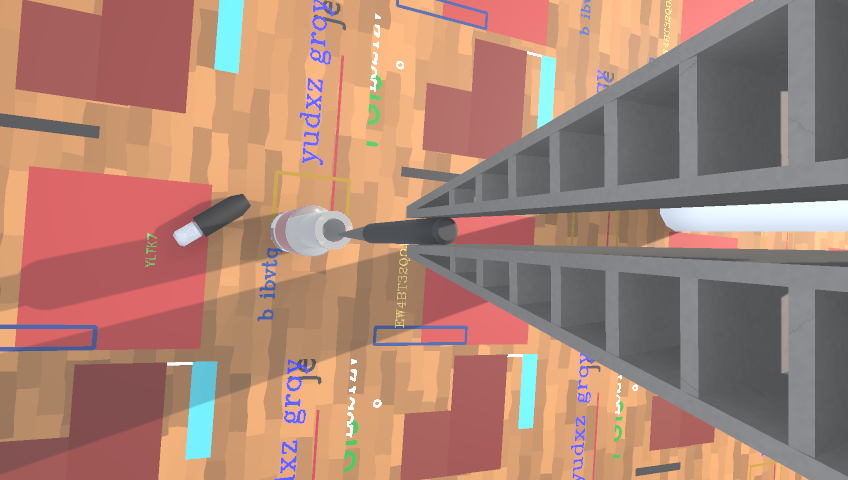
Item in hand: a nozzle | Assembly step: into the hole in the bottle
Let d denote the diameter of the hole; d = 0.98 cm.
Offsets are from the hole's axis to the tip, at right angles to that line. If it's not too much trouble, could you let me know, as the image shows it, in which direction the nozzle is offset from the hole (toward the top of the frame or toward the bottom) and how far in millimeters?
Toward the bottom of the frame, 1.8 mm

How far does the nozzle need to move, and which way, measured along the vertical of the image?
1.8 mm toward the top

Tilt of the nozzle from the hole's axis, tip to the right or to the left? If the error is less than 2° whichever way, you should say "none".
none
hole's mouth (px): (334, 230)
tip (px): (339, 234)
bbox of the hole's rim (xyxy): [322, 218, 345, 241]
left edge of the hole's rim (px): (322, 230)
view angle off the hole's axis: 13.1°
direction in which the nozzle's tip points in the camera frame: [-0.40, 0.00, 0.92]
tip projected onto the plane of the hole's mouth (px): (334, 234)
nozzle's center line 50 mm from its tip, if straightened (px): (377, 234)
